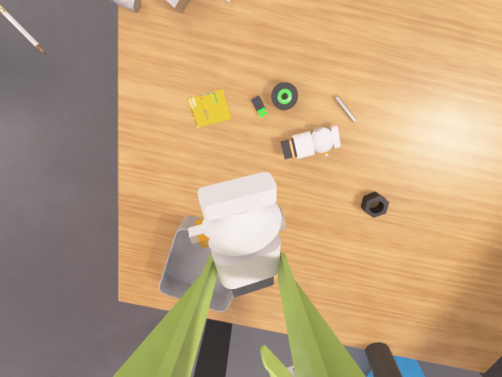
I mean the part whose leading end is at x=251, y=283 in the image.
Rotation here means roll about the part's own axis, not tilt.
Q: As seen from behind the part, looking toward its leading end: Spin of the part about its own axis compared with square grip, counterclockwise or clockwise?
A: Counterclockwise
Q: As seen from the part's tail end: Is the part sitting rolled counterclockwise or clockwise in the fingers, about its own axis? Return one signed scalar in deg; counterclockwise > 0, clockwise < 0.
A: 18
